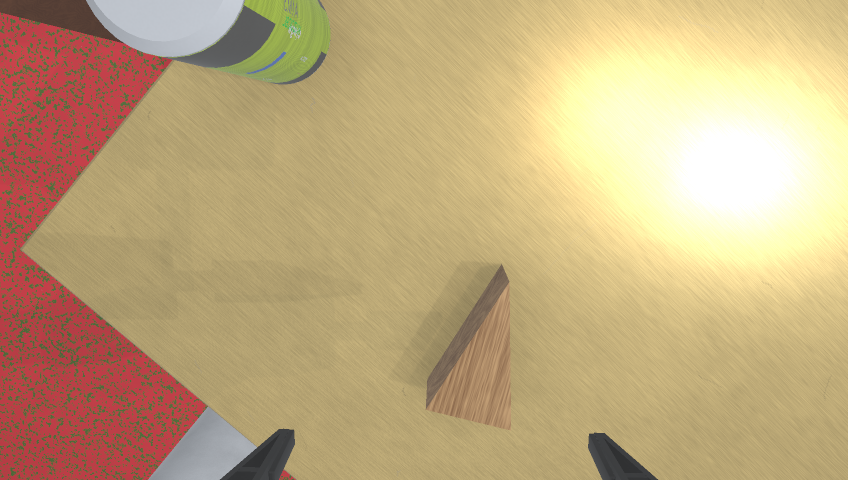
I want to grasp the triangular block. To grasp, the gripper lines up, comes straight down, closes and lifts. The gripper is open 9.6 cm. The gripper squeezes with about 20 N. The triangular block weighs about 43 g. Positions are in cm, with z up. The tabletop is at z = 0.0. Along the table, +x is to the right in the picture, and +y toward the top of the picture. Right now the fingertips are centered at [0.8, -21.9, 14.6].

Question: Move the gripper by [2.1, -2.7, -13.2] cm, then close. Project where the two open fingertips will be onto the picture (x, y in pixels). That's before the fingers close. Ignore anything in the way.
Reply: [393, 351] and [560, 352]

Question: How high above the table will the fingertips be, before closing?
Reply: 1.4 cm

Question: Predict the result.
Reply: It's held firmly, and lifts cleanly.

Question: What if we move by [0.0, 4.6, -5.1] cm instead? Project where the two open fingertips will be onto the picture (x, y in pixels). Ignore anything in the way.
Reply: [322, 263] and [561, 264]

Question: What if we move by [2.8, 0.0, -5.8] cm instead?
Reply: [393, 362] and [617, 364]

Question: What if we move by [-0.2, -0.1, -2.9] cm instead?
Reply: [309, 394] and [562, 397]

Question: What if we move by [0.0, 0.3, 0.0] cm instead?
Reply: [294, 427] and [588, 431]
